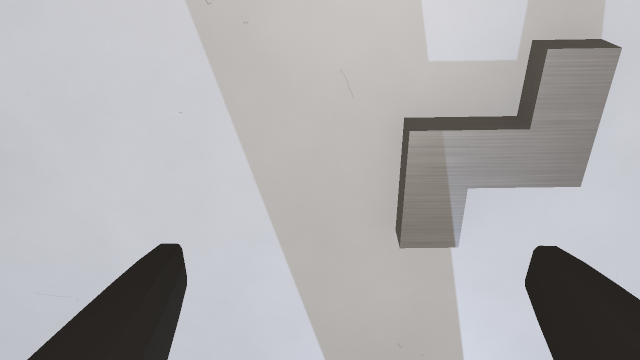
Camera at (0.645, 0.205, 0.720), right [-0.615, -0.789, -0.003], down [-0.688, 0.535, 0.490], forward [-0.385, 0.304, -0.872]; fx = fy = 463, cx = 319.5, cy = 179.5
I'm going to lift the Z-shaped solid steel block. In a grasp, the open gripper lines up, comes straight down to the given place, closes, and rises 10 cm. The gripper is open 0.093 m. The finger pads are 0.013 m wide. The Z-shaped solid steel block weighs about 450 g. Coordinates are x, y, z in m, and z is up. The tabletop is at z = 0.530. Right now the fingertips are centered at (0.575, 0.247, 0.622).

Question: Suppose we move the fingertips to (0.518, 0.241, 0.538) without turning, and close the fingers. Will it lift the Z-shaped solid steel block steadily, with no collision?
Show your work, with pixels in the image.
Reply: Open fingertips: (327, 216) and (523, 217)
Their height above the table: 0.008 m
Way in: clear.
The fingers overlap it by 0.007 m from their tips.
Width at the pads: 0.027 m
Once gripped, the pads press on it head-on.
Weight: about 450 g
Center of mass: (492, 152), 0.041 m horizontally from the middle of where it's gripped
The pads can hold that.
Answer: Yes

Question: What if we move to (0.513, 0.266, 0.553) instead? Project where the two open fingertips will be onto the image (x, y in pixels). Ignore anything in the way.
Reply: (292, 269) and (492, 270)

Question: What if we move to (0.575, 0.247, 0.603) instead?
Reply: (200, 223) and (505, 225)
